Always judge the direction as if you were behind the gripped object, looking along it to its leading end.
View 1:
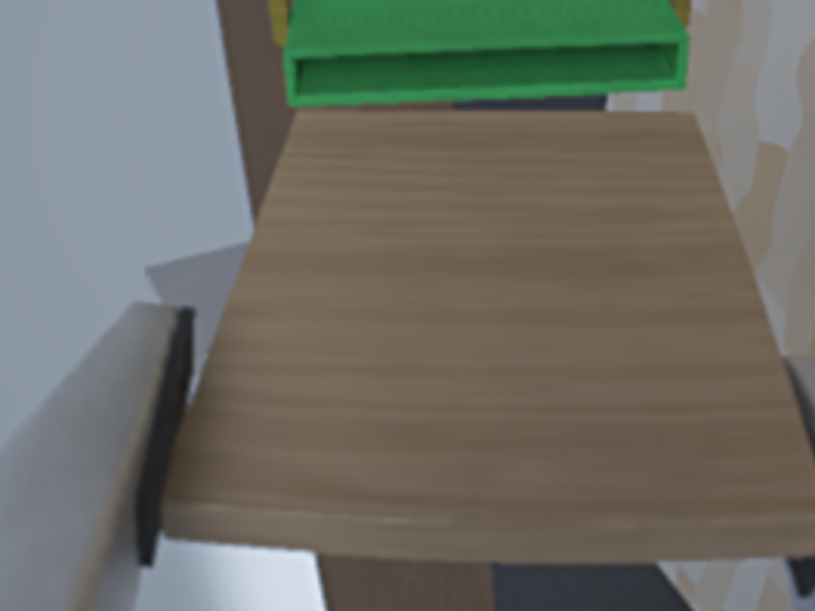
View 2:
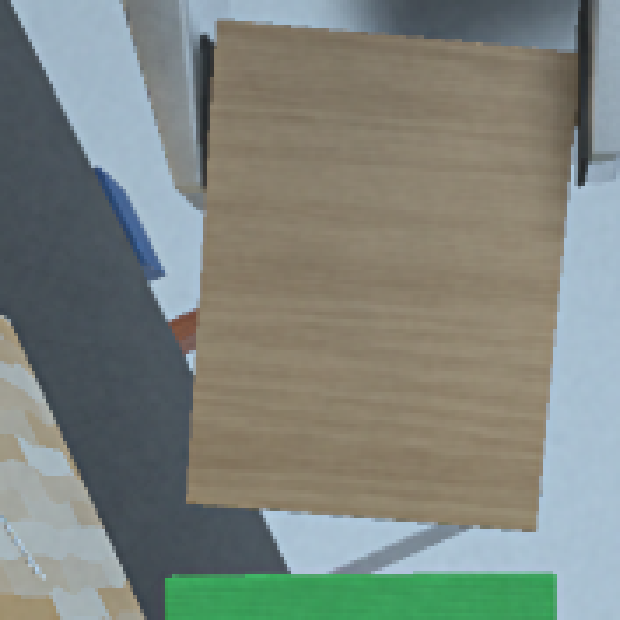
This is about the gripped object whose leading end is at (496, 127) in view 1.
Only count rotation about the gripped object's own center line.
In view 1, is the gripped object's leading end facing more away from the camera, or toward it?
Away

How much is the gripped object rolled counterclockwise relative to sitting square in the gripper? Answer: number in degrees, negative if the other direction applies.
9
